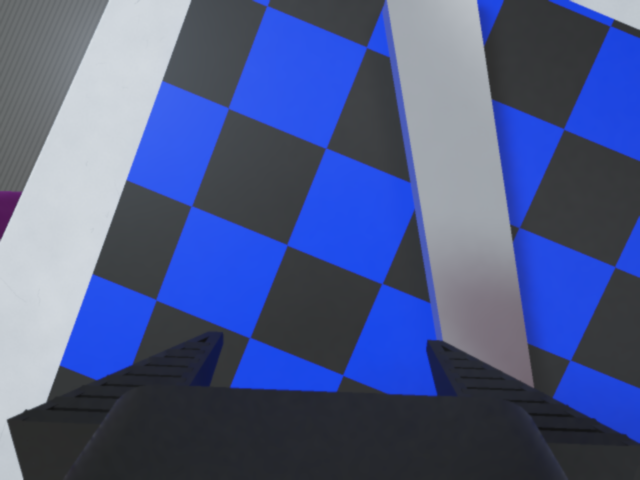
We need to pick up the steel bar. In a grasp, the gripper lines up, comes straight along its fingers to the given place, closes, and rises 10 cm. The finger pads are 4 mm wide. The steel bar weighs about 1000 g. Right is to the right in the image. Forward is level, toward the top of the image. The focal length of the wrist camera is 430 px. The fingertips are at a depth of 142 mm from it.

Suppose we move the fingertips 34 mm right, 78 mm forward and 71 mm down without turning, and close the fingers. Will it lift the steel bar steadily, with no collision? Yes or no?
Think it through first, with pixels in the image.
Open fingertips: (327, 132) and (468, 136)
Their height above the table: 9 mm
Way in: a finger hits the steel bar at (471, 141).
Answer: No

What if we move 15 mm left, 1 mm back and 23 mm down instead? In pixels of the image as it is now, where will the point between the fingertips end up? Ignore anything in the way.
(287, 323)

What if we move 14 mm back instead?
(324, 382)
